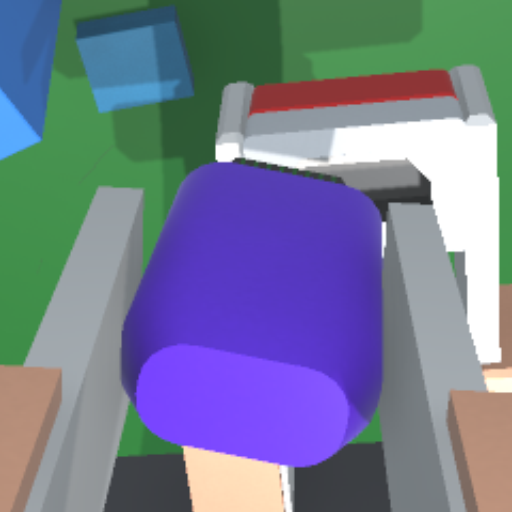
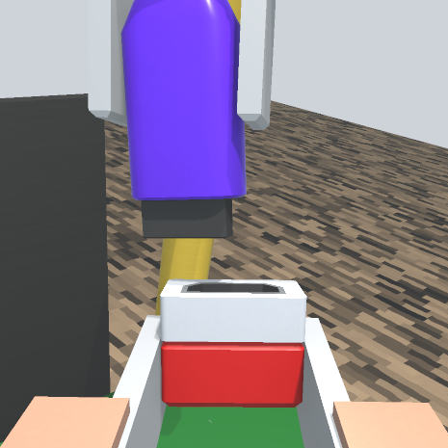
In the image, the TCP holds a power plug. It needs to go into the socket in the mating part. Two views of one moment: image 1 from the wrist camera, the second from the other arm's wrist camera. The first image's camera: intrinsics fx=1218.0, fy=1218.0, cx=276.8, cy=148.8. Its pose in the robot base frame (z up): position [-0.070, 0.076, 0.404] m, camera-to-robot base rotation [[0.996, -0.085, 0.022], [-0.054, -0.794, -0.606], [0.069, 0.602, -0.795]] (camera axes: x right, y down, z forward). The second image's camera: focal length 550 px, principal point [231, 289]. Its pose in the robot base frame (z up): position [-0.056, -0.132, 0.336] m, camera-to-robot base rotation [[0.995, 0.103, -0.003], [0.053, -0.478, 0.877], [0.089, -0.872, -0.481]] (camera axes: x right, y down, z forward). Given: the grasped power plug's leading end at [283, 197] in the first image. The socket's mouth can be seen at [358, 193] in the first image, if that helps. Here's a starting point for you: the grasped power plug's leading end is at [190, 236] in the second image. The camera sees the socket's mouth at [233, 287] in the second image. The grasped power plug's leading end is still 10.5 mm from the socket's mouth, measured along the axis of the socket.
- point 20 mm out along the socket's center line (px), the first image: [363, 258]
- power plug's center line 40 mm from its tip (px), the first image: [250, 361]
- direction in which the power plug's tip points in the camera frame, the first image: [0.08, -0.35, 0.93]
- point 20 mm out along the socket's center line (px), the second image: [234, 193]
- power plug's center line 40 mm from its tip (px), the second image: [181, 41]
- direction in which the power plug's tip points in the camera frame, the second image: [0.03, 0.98, 0.20]
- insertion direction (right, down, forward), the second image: [-0.01, 0.98, 0.20]
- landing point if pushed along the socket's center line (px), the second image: [190, 283]
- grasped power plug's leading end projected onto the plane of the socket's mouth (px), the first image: [285, 166]
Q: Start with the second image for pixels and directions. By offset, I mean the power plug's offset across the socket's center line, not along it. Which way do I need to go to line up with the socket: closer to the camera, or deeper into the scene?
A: Closer to the camera.
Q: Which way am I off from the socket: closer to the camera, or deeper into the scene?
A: Deeper into the scene.
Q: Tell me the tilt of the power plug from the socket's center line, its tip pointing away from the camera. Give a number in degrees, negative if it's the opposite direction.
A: 0
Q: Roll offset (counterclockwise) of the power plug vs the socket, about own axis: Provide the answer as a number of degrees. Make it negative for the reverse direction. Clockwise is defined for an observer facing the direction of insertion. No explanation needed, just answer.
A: -16
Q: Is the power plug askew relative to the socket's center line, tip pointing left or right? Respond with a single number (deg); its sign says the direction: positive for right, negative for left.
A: 3
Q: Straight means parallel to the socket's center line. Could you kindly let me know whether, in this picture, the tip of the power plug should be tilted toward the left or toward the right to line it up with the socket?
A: The tip should be tilted toward the left.
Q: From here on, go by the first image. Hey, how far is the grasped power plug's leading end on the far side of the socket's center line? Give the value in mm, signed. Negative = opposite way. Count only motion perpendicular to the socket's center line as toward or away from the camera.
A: -3.8
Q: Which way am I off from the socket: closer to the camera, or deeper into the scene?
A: Closer to the camera.
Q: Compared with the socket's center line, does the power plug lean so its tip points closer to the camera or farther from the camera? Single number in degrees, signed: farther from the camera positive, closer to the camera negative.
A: 0
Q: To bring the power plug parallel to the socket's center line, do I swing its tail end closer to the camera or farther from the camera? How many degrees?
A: 0°
